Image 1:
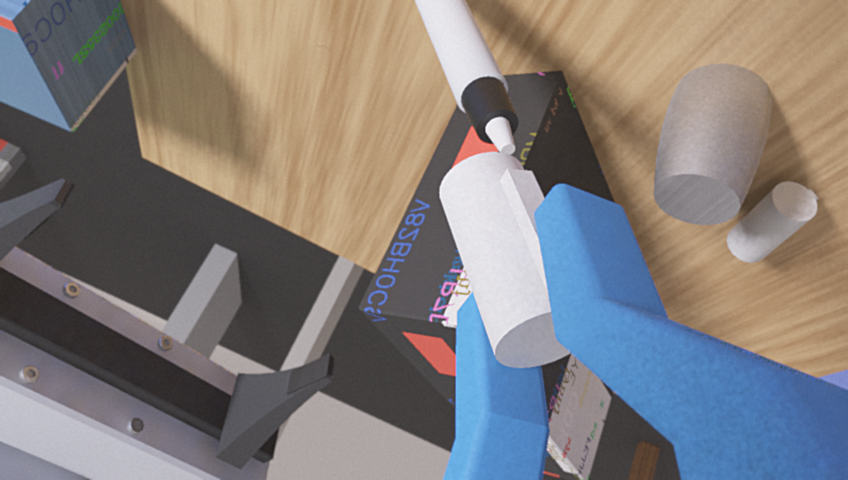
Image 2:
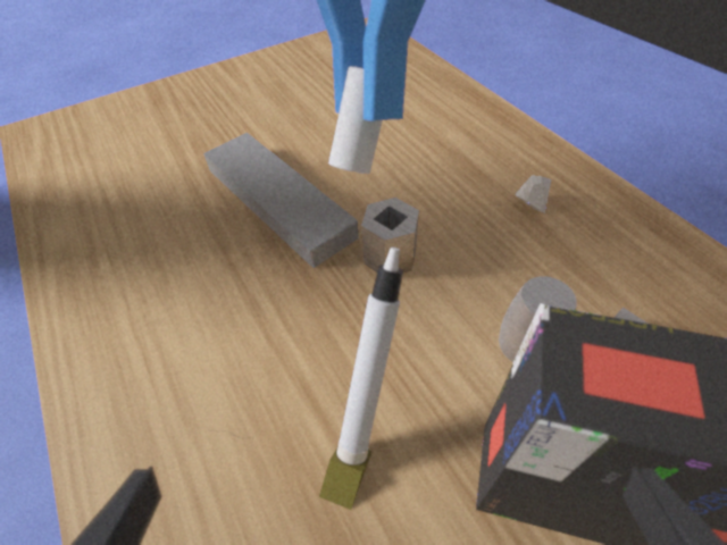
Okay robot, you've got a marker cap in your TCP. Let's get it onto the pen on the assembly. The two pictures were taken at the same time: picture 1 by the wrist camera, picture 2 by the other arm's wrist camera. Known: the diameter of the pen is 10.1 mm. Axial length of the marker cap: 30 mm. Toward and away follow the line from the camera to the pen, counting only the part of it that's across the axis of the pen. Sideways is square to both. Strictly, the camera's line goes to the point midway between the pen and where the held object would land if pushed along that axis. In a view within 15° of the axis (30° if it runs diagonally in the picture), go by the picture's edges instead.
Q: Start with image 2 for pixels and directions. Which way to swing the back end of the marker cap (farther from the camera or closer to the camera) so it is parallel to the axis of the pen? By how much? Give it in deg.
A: 1° farther

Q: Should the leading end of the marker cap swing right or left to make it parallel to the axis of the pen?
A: right

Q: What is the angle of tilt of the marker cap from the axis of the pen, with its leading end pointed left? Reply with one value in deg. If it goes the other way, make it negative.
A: 3

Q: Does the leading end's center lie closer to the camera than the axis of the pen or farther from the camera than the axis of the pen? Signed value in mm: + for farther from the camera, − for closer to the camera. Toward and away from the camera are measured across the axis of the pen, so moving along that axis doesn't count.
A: -1.4

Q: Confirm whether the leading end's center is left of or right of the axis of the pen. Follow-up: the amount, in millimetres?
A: 20.5 mm left

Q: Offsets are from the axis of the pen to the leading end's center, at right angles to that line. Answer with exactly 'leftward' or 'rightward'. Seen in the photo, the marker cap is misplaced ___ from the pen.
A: leftward
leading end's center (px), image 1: (481, 183)
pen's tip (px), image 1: (507, 149)
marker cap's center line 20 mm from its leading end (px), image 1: (520, 281)
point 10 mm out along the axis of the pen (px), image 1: (523, 183)
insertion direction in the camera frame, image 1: [-0.21, -0.73, 0.65]
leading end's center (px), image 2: (349, 168)
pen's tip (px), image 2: (395, 248)
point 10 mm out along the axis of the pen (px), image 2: (401, 221)
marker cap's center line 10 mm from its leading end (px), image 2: (356, 138)
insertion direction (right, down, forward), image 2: [-0.19, 0.94, 0.28]
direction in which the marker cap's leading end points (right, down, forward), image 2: [-0.24, 0.93, 0.30]
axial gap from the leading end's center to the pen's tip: 24.2 mm
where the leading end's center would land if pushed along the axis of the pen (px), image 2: (337, 238)
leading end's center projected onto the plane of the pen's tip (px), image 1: (446, 94)
